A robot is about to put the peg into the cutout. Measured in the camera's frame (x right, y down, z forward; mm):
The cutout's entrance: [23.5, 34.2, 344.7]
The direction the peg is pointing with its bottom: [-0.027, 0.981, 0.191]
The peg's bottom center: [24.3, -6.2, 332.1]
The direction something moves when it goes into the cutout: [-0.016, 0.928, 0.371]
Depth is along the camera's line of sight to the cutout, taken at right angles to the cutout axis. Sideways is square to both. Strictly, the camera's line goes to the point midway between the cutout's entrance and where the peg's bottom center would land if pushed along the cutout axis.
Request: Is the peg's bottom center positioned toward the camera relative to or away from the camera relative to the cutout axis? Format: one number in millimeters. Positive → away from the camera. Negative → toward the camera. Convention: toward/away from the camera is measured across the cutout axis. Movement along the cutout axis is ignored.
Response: 3.3
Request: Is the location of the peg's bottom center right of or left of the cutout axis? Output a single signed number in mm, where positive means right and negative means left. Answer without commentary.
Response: -0.2
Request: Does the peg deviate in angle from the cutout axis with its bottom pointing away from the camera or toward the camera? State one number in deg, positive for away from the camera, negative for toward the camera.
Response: -11
